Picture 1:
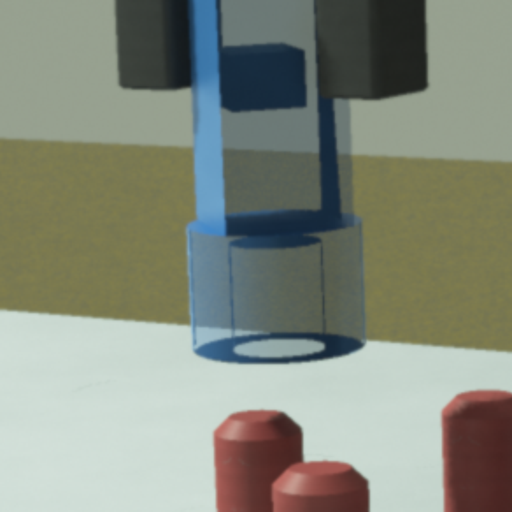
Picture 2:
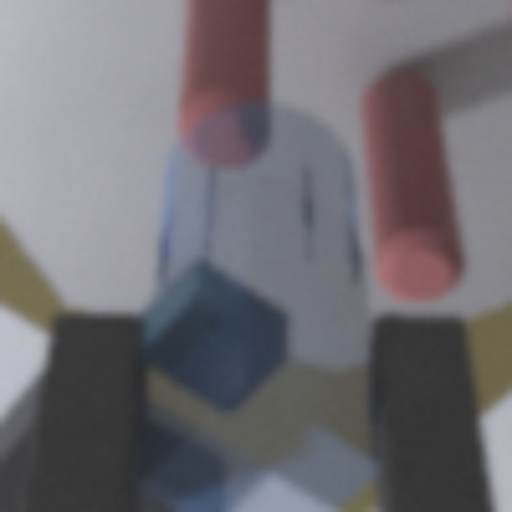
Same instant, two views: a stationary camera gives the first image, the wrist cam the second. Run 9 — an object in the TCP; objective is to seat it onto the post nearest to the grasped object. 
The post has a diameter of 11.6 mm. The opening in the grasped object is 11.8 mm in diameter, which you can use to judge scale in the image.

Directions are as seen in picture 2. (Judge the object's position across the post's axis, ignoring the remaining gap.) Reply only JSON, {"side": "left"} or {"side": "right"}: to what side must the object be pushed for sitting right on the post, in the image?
{"side": "left"}
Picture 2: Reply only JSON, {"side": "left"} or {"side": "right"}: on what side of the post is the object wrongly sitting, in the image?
{"side": "right"}
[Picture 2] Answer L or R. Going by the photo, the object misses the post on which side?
R
